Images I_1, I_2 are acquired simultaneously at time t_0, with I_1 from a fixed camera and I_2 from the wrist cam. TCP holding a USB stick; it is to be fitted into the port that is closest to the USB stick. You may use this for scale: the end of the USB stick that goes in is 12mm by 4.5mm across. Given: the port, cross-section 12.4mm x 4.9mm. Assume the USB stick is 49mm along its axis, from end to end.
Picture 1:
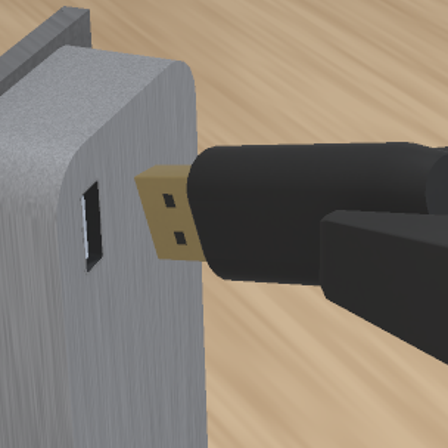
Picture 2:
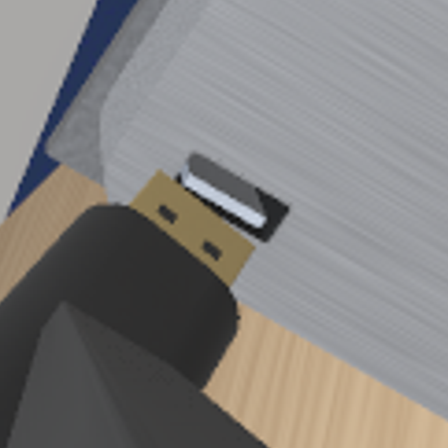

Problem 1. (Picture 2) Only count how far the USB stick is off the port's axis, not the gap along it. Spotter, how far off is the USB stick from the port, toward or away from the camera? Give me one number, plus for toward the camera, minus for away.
+3.0 mm

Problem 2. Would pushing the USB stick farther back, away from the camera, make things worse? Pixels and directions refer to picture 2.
No

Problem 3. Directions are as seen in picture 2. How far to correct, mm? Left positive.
-4.0 mm

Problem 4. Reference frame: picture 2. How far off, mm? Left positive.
4.0 mm

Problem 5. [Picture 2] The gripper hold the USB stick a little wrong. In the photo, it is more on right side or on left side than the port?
Left side

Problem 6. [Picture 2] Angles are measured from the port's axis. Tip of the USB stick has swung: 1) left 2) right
2

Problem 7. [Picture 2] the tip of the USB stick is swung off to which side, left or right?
right

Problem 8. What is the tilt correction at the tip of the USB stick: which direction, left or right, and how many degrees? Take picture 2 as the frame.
Left, 25°
